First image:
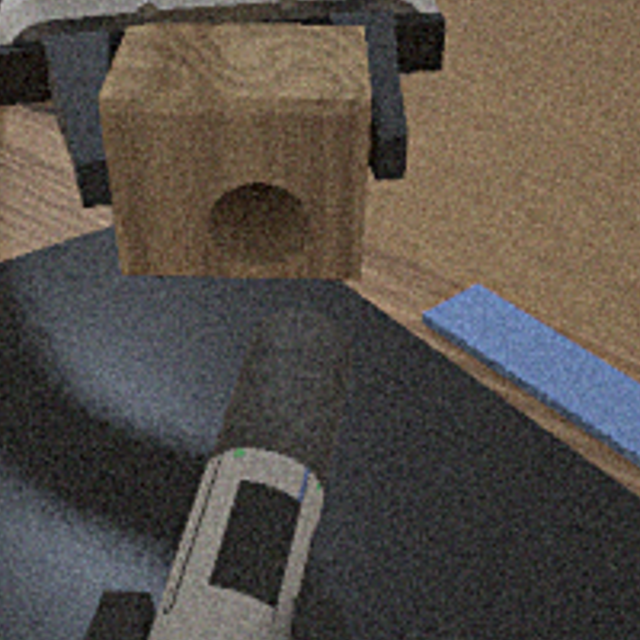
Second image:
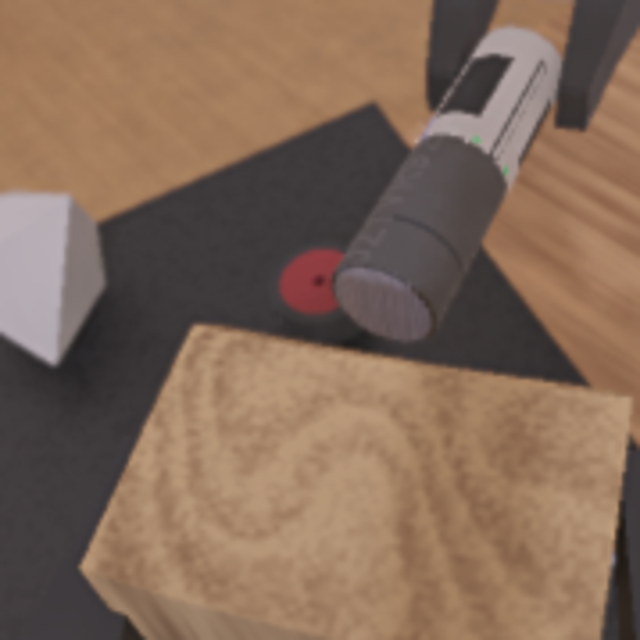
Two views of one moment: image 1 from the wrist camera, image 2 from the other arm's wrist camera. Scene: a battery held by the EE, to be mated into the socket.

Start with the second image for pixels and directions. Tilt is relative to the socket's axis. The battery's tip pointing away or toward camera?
away

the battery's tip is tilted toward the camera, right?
no

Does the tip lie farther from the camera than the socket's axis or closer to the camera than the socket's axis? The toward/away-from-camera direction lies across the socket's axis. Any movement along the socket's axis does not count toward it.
farther

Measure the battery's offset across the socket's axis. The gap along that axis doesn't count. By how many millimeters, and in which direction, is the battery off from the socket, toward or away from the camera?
6 mm away from the camera

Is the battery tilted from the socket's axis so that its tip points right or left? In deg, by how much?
left, 10°
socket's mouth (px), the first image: (259, 225)
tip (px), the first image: (303, 347)
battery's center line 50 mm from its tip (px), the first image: (234, 588)
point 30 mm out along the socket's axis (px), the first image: (250, 329)
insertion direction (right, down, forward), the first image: [0.02, -0.60, 0.80]
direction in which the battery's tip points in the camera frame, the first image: [0.19, -0.58, 0.79]
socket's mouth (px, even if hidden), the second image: (389, 464)
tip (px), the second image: (381, 305)
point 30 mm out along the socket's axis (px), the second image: (438, 297)
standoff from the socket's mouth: 30 mm
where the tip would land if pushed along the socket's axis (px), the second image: (327, 467)
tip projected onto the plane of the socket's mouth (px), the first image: (305, 243)

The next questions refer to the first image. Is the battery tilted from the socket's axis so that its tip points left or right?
right

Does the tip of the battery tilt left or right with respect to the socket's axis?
right

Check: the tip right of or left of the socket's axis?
right
